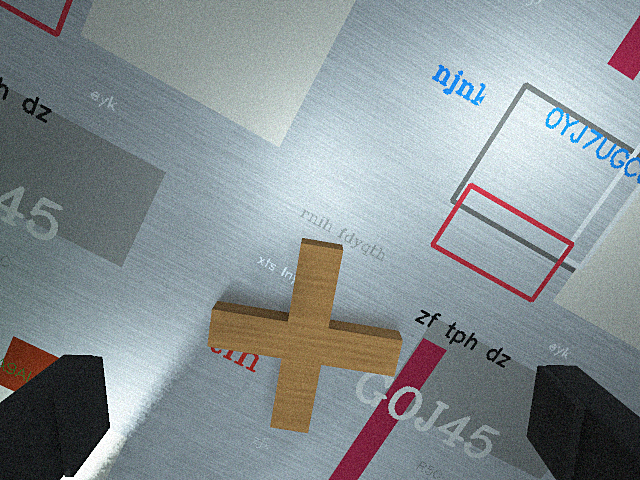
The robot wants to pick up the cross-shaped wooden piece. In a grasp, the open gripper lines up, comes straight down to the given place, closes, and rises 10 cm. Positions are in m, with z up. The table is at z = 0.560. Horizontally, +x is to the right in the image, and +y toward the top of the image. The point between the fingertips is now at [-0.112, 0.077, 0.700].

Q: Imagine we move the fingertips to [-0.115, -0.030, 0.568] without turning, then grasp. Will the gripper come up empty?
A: No.

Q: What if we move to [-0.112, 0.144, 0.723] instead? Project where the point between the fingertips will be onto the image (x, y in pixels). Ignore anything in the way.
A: [316, 105]

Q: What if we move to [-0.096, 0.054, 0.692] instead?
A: [378, 454]

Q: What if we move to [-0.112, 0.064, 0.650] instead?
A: [320, 346]

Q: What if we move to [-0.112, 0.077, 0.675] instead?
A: [319, 346]
